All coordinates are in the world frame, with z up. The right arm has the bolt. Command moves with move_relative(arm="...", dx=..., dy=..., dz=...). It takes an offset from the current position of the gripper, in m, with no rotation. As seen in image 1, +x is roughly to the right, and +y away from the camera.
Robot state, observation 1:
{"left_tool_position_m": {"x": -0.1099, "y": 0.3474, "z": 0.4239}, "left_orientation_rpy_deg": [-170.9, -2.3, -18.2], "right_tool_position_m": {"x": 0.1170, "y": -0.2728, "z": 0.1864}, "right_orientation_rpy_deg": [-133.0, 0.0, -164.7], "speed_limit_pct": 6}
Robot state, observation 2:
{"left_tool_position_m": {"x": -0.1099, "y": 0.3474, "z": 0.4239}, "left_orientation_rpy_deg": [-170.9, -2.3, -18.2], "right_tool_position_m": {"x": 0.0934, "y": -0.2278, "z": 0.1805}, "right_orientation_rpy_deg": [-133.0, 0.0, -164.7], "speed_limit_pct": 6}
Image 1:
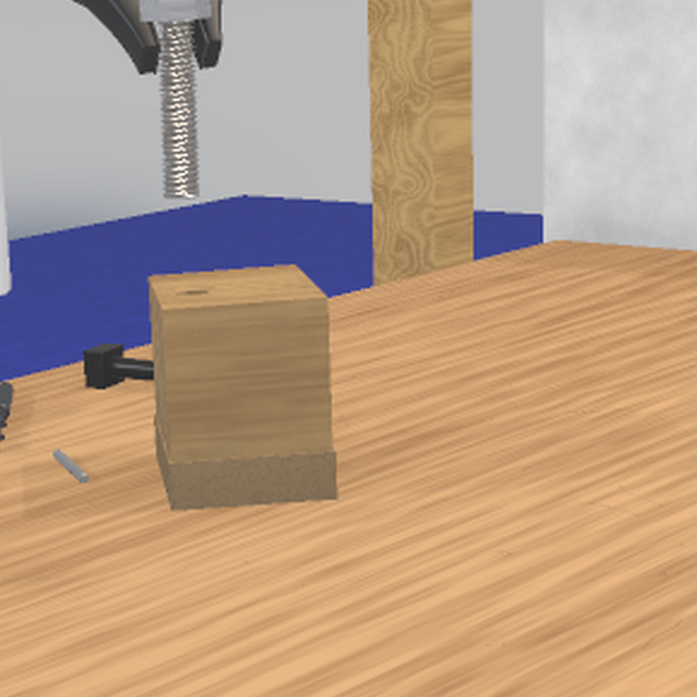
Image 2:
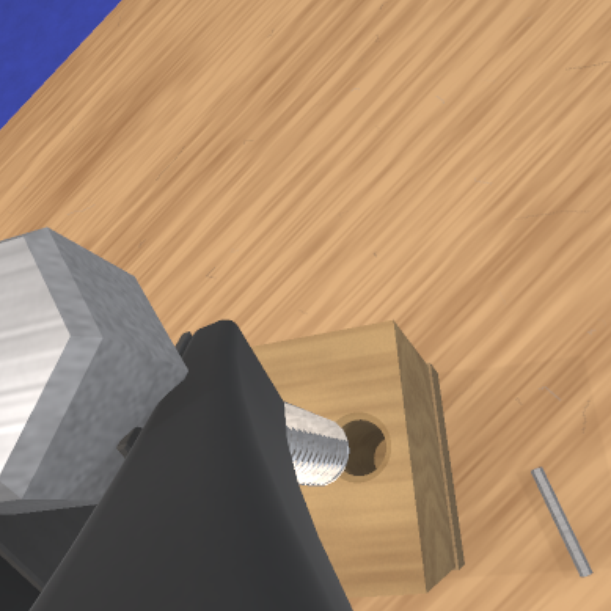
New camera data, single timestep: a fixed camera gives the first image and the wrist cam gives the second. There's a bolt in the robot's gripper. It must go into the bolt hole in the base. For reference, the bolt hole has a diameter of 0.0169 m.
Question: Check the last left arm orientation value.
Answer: [-170.9, -2.3, -18.2]
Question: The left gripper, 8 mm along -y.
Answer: move_relative(arm="left", dx=0.0000, dy=-0.0080, dz=0.0000)
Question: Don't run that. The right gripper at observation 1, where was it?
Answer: {"x": 0.1170, "y": -0.2728, "z": 0.1864}
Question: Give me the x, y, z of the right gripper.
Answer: {"x": 0.0934, "y": -0.2278, "z": 0.1805}
